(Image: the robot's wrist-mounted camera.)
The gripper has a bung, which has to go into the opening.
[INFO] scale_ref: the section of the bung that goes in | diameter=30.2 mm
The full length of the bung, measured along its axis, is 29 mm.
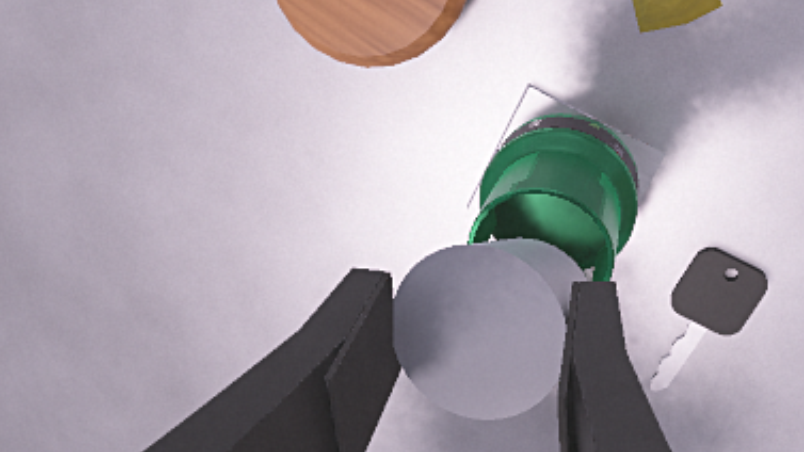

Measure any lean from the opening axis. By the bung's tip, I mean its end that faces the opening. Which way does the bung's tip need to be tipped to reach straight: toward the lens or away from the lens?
Toward the lens, by 13°.
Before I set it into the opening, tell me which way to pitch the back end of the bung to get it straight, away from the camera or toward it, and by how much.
Away from the camera by 13°
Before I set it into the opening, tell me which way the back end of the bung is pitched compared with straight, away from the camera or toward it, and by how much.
Toward the camera by 13°
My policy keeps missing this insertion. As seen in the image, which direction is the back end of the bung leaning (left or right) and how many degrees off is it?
Left, 12 degrees
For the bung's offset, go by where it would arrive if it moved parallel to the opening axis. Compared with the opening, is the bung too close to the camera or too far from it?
Too far
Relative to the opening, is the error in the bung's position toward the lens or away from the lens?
Away from the lens
